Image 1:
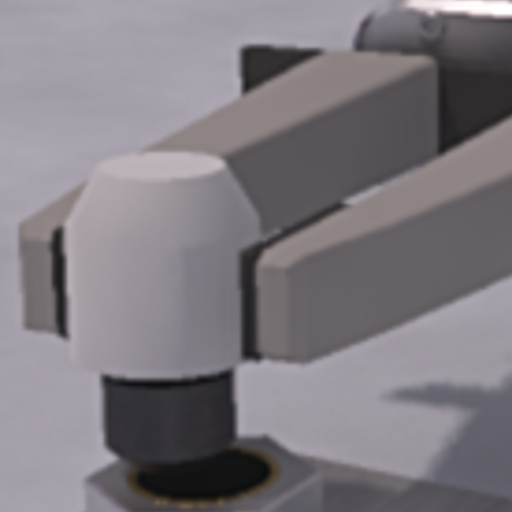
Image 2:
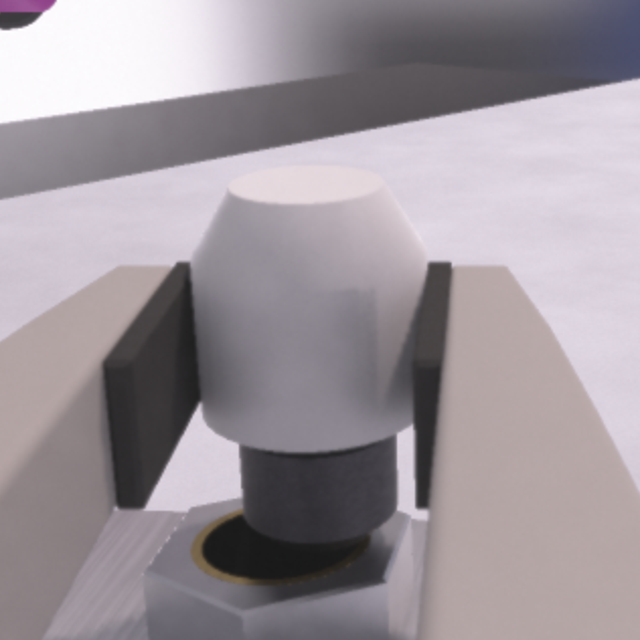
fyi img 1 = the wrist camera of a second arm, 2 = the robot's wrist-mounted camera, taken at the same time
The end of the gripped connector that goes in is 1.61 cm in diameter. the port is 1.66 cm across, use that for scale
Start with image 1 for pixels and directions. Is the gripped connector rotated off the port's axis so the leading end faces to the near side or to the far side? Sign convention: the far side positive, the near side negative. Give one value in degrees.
-3
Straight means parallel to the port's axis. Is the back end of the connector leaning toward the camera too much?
No
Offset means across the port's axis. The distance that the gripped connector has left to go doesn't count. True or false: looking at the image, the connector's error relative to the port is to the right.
False
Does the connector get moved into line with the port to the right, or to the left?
right
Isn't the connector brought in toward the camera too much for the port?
No
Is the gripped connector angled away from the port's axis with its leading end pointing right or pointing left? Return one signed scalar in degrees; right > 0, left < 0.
0
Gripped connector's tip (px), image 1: (171, 457)
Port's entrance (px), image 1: (204, 474)
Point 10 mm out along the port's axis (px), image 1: (201, 398)
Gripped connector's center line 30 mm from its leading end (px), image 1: (163, 221)
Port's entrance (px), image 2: (281, 540)
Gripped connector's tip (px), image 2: (322, 523)
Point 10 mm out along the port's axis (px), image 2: (275, 452)
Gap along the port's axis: 1.7 mm
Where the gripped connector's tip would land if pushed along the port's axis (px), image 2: (323, 538)
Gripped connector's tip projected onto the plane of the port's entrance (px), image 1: (172, 469)
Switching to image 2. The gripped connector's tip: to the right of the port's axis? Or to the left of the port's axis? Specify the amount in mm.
Right, 4.3 mm
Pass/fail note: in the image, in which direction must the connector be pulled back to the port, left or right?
Left
